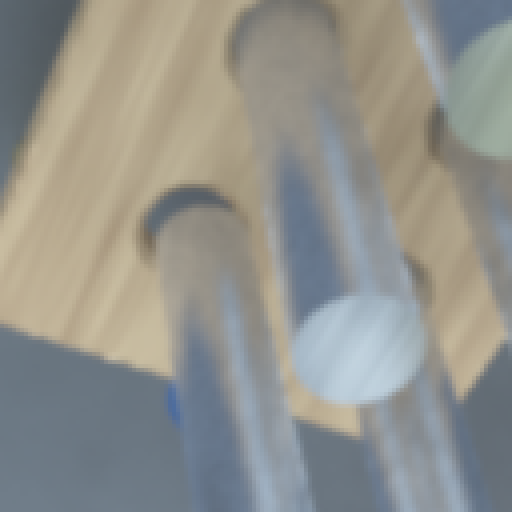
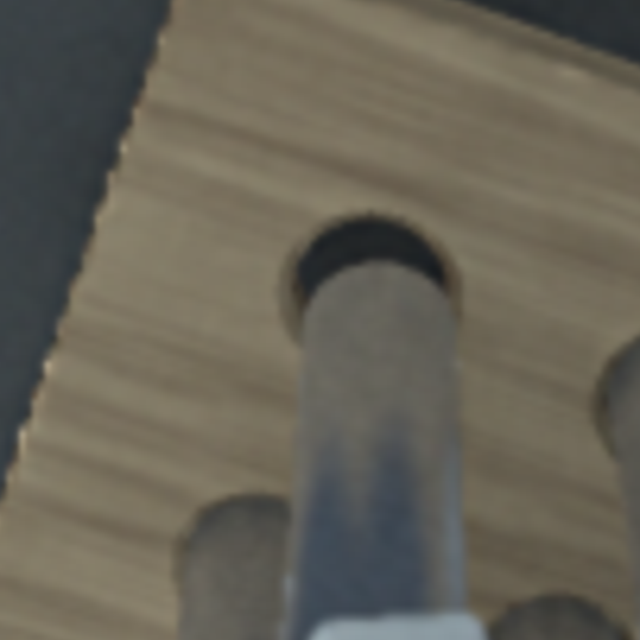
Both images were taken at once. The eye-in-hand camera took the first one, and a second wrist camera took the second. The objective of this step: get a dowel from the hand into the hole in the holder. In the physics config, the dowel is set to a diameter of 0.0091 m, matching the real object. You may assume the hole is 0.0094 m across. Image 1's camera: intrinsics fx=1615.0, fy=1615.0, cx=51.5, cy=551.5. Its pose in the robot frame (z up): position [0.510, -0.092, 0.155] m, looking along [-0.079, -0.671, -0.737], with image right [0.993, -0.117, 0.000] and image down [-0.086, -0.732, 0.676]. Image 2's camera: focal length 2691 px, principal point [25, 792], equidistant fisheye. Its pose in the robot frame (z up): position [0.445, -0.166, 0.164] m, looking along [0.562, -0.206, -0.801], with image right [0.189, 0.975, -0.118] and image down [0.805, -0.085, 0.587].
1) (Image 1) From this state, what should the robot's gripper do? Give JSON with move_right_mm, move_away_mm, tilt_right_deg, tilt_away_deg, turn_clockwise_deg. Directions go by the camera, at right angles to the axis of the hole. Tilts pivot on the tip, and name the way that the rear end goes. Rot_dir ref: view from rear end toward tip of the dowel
{"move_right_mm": -0.9, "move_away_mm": 0.4, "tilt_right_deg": -2, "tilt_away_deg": 0, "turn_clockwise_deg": 0}
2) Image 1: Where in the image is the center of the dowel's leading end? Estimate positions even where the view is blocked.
[202, 247]
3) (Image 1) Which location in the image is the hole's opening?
[191, 234]
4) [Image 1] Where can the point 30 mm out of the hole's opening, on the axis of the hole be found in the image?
[214, 424]
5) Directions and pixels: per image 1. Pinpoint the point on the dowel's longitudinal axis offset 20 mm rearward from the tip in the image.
[226, 371]
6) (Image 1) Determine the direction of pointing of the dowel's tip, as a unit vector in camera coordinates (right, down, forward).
[-0.03, -0.68, 0.74]
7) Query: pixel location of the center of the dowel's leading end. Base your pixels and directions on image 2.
[379, 331]
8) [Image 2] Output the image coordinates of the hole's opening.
[370, 296]
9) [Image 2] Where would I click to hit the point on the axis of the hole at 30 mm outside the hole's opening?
[364, 551]
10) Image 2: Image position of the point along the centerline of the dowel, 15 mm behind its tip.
[378, 461]
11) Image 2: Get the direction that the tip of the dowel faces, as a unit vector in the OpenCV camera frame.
[0.12, -0.61, 0.78]
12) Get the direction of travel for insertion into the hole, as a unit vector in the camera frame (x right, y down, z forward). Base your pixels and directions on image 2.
[0.12, -0.59, 0.80]
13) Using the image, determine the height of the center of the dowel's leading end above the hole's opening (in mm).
3.3
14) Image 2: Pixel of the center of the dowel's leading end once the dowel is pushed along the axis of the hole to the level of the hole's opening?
[379, 307]
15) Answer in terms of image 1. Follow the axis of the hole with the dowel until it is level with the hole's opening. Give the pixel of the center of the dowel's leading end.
[200, 229]
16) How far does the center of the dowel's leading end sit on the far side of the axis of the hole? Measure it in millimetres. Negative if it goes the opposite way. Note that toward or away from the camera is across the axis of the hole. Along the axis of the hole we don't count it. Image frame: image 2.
+0.8
